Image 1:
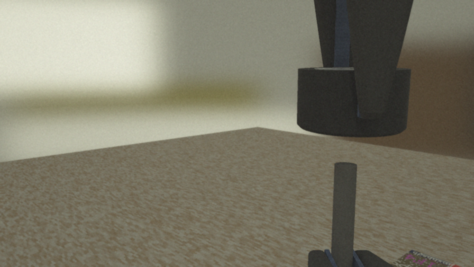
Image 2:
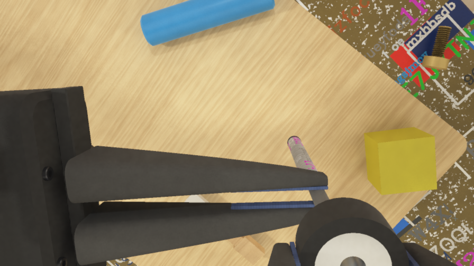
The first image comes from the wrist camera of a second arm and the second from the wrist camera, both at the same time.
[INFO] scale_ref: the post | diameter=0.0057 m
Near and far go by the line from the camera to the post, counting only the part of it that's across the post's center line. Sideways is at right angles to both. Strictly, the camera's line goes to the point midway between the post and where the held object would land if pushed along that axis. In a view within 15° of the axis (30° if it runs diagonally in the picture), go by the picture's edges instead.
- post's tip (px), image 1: (345, 164)
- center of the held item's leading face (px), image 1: (349, 127)
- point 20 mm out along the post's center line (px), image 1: (349, 86)
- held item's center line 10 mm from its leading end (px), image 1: (351, 88)
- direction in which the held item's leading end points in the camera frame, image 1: [0.01, 0.98, 0.19]
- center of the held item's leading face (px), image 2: (342, 241)
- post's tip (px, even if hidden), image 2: (332, 224)
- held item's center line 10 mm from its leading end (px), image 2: (349, 258)
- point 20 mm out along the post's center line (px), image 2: (347, 256)
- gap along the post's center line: 9.5 mm
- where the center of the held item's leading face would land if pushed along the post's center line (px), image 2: (335, 227)
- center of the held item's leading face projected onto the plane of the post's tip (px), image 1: (348, 163)
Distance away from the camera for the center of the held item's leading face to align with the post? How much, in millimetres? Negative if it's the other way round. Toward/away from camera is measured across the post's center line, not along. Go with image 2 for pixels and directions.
-1.2
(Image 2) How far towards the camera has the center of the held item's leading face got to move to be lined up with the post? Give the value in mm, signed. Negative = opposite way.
1.2
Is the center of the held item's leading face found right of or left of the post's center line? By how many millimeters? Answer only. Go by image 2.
right, 0.6 mm
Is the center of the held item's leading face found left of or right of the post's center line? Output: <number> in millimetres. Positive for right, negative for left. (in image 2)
0.6
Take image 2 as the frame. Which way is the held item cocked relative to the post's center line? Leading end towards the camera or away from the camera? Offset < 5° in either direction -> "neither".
neither
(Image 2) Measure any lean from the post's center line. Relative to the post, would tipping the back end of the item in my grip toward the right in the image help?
Yes
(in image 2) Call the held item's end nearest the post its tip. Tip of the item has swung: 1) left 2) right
2
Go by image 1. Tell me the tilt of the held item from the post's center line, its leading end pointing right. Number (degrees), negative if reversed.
0
